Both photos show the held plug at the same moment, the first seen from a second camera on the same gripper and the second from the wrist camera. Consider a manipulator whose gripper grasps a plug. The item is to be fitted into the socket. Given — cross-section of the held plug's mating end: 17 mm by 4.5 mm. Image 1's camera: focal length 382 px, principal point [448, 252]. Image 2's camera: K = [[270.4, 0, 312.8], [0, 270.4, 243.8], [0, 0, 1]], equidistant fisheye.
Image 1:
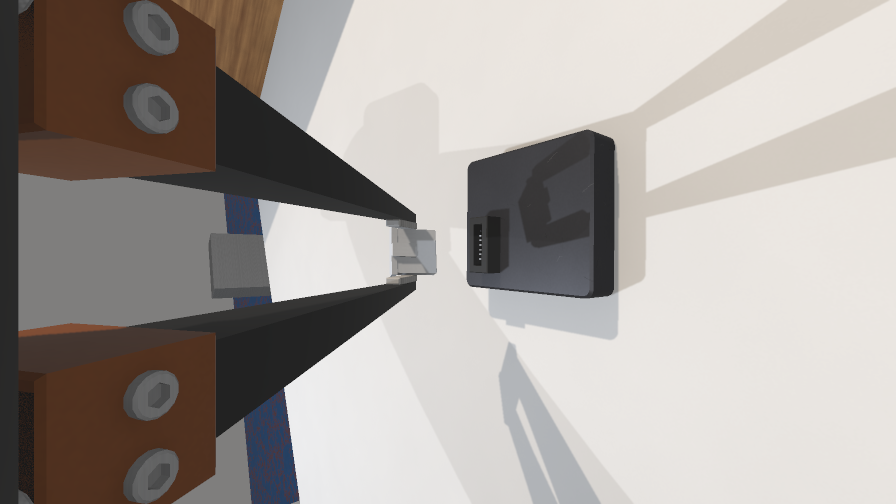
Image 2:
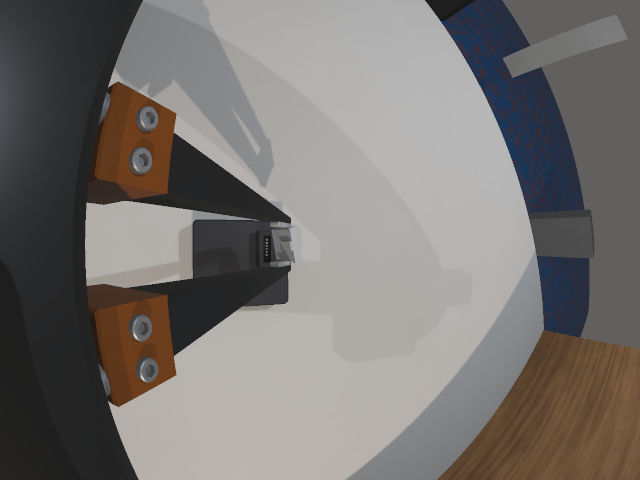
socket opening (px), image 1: [477, 244]
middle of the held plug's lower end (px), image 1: [434, 252]
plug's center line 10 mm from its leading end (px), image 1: [409, 252]
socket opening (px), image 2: [267, 248]
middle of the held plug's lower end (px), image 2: [276, 243]
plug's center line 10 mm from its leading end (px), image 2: [287, 244]
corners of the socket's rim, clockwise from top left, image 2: [263, 235], [271, 235], [271, 262], [263, 262]
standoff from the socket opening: 22.0 mm
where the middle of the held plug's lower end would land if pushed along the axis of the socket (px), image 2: [267, 243]
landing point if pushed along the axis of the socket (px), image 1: [476, 253]
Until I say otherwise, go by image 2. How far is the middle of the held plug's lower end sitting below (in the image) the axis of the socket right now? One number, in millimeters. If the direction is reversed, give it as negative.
-3.6
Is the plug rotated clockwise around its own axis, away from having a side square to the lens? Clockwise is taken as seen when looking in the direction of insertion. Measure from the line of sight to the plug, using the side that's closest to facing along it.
no
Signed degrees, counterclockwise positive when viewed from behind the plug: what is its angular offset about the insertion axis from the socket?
+13
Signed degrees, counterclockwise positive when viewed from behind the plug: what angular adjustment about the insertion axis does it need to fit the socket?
-13
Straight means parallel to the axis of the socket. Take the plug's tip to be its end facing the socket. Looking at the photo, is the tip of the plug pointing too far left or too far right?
It's pointing too far left.
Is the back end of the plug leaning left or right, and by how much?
Right, 21°
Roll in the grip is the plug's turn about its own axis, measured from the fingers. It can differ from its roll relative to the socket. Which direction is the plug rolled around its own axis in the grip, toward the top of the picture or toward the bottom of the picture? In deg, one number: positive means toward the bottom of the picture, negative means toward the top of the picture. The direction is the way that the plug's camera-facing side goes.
13
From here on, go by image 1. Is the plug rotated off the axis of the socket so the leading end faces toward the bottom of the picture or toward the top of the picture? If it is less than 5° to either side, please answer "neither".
neither
